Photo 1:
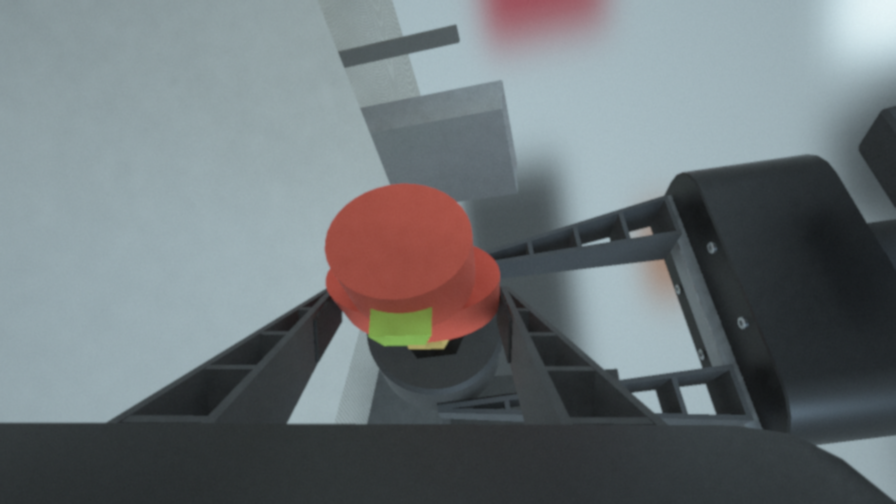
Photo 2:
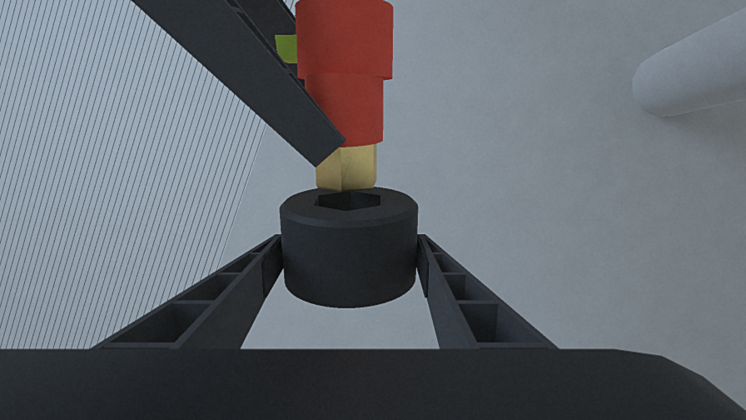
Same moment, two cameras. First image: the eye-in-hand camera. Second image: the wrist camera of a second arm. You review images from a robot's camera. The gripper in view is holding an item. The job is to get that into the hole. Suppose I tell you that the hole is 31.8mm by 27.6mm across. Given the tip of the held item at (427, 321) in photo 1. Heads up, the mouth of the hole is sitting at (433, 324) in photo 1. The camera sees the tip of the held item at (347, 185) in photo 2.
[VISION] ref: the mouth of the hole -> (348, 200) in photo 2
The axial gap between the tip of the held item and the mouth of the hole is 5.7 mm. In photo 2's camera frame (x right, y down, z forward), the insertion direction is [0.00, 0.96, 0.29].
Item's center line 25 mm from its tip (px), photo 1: (419, 297)
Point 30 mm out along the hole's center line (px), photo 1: (428, 296)
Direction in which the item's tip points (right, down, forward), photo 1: [0.08, 0.46, 0.88]
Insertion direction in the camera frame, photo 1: [0.04, 0.47, 0.88]
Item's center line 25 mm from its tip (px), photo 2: (346, 126)
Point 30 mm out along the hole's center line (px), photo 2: (347, 128)
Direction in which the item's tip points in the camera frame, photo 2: [0.00, 0.97, 0.25]
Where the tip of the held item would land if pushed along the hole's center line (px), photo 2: (347, 198)
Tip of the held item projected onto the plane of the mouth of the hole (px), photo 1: (428, 326)
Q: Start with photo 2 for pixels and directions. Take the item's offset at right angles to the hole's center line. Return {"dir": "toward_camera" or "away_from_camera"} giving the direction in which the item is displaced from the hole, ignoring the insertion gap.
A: {"dir": "away_from_camera"}
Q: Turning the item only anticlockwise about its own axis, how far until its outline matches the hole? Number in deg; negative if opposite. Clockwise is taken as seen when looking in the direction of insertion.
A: 6.3
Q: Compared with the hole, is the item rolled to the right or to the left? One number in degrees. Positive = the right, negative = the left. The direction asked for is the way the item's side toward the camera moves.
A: -6.3
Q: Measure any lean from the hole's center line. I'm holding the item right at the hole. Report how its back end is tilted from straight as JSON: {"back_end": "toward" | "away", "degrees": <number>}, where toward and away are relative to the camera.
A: {"back_end": "away", "degrees": 2.7}
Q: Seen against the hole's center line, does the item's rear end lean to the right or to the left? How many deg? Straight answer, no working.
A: 0.3° right
